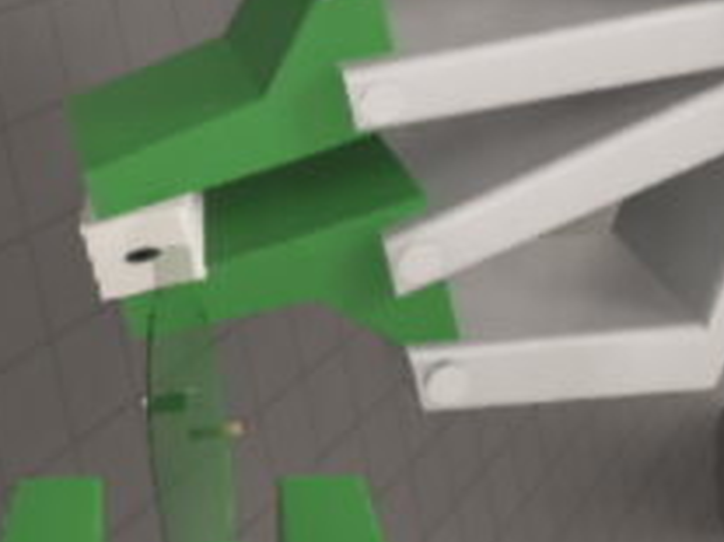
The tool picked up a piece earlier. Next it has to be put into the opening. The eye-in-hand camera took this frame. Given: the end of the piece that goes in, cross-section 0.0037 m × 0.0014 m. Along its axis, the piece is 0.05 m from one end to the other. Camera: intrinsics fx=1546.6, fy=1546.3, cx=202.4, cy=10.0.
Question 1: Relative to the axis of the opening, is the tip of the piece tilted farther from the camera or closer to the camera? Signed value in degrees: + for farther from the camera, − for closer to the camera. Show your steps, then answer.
If it were straight, the piece would be seen about 29° from end-on
It's seen about 38° from end-on
Its back end leans 38 - 29 = 9° farther from the camera, so its tip points closer to the camera
=> -9

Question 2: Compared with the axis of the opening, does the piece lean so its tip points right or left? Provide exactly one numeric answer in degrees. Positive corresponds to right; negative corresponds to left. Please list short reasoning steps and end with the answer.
Tip at (171, 251)
30 mm back along its center line: (194, 501)
If it were straight, that would be at (168, 448)
The difference has a component of 28.8 px right
At about 13.52 px/mm, that's 28.8 / 13.52 = 2.1 mm
Its back end leans asin(2.1 / 30) = 4° that way, so its tip points left
=> -4

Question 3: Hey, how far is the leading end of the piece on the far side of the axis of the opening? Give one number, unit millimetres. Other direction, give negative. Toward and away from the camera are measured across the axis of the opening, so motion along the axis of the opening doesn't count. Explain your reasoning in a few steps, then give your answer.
Tip at (171, 251), opening at (142, 255)
Gap along the axis ≈ 11.9 mm
Pushed straight in, it lands at (172, 193)
Its miss has a component of 63.2 px closer to the camera
Scale that way ≈ 9.0 px/mm
Offset = 63.2 / 9.0 = 7.0 mm
=> -7.0

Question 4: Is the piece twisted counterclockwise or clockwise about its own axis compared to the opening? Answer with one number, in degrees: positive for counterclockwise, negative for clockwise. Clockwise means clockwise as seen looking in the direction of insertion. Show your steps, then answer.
Across its tip, its midline runs from (152, 253) to (190, 248)
Matched to the opening, that would run from (152, 255) to (190, 246)
So it's rolled about 8° clockwise
=> -8

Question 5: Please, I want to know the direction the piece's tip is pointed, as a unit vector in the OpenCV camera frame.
[-0.08, -0.49, 0.87]
